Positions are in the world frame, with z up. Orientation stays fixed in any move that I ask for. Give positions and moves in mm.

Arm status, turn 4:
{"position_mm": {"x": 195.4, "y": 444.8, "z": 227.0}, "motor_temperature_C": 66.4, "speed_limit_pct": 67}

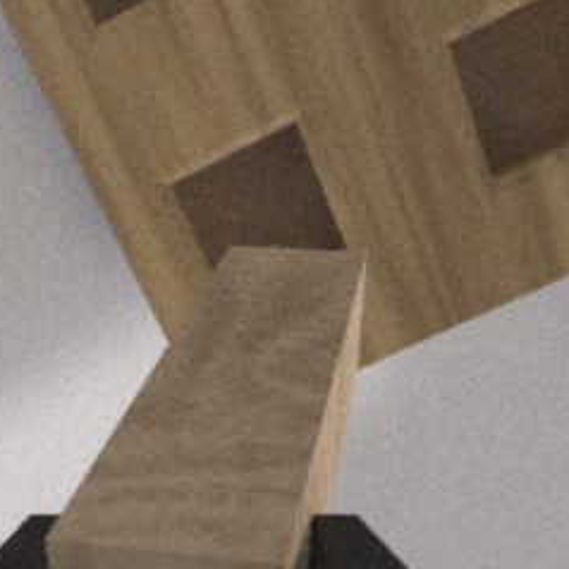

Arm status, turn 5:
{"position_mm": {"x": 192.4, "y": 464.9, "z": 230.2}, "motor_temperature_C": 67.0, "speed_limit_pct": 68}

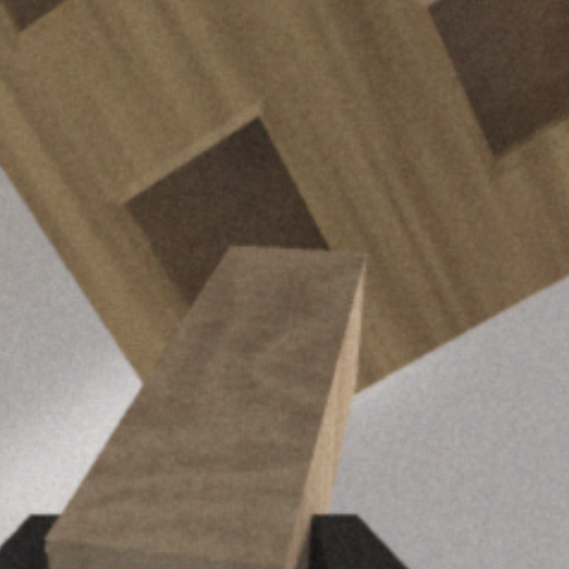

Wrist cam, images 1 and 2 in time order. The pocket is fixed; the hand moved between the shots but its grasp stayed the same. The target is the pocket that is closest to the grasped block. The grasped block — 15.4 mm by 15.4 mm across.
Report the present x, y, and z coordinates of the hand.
{"x": 192.4, "y": 464.9, "z": 230.2}

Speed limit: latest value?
68%

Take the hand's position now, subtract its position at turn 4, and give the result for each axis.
{"x": -3.0, "y": 20.1, "z": 3.2}
